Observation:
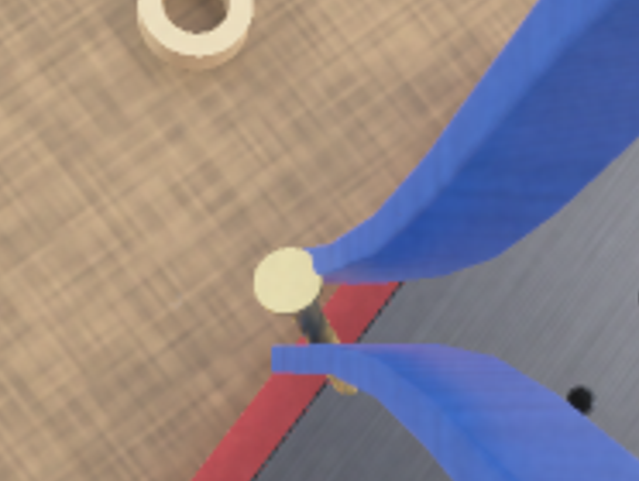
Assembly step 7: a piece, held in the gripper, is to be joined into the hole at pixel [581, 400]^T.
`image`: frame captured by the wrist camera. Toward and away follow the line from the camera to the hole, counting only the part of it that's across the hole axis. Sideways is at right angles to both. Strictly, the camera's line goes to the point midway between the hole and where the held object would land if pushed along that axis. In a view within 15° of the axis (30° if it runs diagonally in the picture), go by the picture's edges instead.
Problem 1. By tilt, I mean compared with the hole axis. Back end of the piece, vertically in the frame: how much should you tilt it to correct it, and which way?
17.4°, down

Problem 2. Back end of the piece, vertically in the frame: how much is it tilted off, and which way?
17.4°, up

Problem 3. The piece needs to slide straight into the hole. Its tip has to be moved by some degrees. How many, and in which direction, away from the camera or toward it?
13.1 degrees, toward the camera.

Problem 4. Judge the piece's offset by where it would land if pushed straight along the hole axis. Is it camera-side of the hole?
Yes.

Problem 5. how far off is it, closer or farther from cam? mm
closer, 35.2 mm

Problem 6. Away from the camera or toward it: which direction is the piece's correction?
Away from the camera.
